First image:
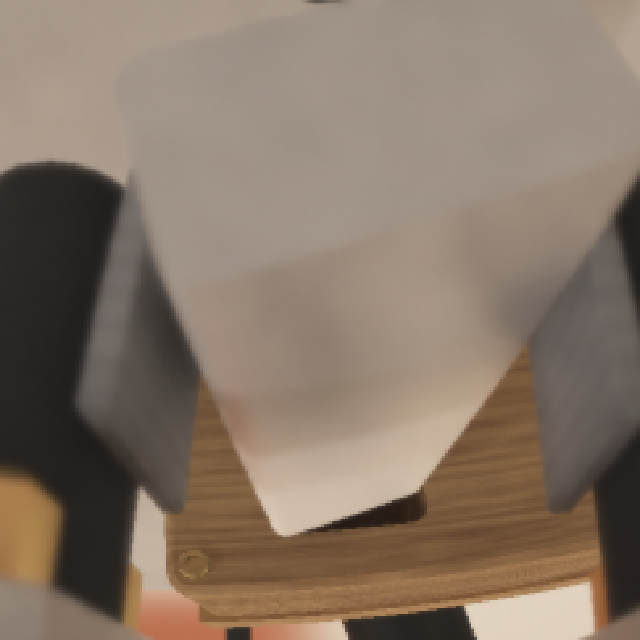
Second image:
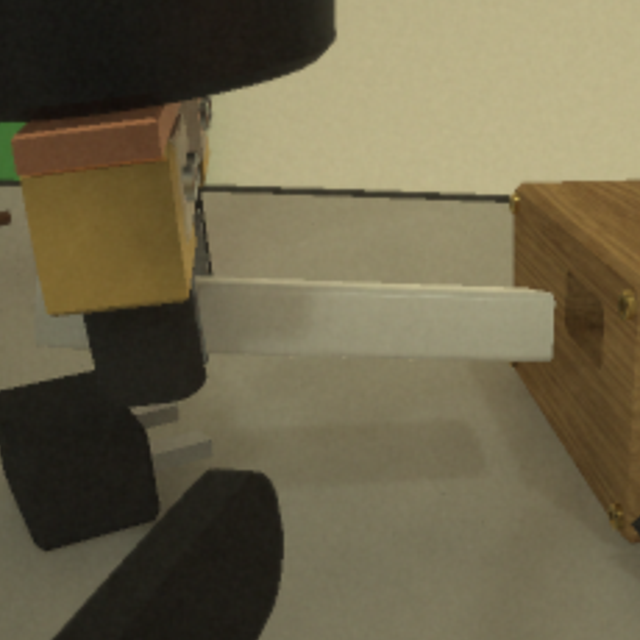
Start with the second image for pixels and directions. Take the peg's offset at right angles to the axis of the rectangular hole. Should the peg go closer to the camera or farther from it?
Farther
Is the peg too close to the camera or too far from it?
Too close
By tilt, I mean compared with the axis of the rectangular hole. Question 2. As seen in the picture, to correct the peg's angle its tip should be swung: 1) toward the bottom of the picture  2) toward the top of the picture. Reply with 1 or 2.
2
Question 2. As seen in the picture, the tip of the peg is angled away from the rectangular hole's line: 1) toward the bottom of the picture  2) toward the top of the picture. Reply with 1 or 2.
1
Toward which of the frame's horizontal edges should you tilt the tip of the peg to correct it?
Toward the top edge
